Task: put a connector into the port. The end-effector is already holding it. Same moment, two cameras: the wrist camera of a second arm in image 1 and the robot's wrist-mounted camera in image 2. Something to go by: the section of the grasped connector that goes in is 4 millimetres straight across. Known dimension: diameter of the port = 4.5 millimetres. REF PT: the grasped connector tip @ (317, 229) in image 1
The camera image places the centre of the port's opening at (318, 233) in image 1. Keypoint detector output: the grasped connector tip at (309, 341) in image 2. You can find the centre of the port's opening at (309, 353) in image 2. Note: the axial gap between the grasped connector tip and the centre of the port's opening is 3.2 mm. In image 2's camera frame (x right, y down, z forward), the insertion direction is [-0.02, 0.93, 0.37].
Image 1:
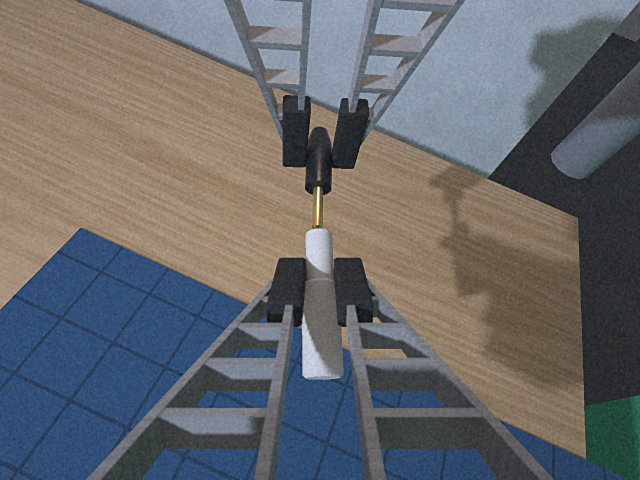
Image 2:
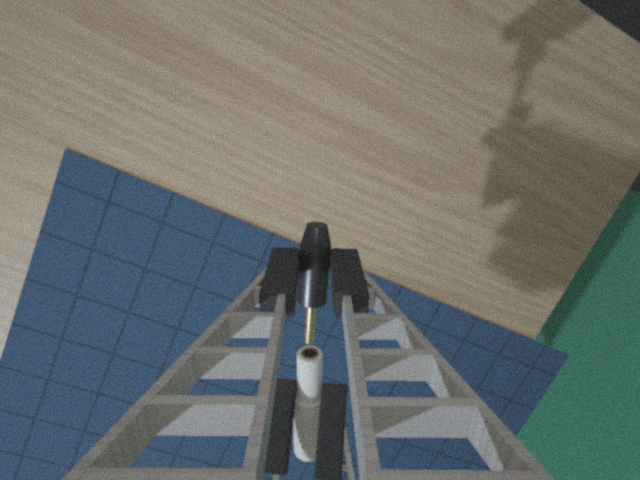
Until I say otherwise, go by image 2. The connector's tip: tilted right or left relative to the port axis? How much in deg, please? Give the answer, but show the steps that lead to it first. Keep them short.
Tip at (309, 341)
30 mm back along its center line: (314, 269)
If it were straight, that would be at (310, 269)
The difference has a component of 4.1 px right
At about 2.9 px/mm, that's 4.1 / 2.9 = 1.4 mm
Its back end leans asin(1.4 / 30) = 3° that way, so its tip points left
=> 3° left
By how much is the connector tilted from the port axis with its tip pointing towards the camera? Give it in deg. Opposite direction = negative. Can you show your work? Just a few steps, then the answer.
If it were straight, the connector would be seen about 53° from end-on
It's seen about 53° from end-on
Its back end leans 53 - 53 = 0°
=> 0
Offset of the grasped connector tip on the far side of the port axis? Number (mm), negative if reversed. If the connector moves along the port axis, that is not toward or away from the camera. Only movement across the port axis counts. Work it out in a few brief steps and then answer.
Image 2: tip at (309, 341), port at (309, 353)
Image 1: tip at (317, 229), port at (318, 233)
Let g be the gap along the axis, d the offset away from image 2's camera, and s the offset to the right in image 2
s ≈ -0.2 mm
In image 2 it looks 4.0 mm out along the axis: 0.78 g + 0.62 d = 4.0
In image 1 it looks 1.8 mm out along the axis: 0.89 g - 0.44 d - 0.05 s = 1.8
Solving: g = 3.2 mm, d = 2.4 mm
=> 2.4
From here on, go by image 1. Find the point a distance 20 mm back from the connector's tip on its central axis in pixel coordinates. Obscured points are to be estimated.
(318, 184)
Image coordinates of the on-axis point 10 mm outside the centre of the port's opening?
(318, 209)
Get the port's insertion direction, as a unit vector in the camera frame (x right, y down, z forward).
[0.03, 0.90, -0.43]
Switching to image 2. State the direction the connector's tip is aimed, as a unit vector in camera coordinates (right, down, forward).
[-0.07, 0.93, 0.37]
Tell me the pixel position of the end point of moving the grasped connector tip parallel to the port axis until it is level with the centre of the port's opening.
(309, 348)
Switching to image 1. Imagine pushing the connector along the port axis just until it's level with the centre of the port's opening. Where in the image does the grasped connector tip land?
(317, 236)
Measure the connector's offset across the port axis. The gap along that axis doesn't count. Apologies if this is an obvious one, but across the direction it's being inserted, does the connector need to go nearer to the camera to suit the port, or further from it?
nearer
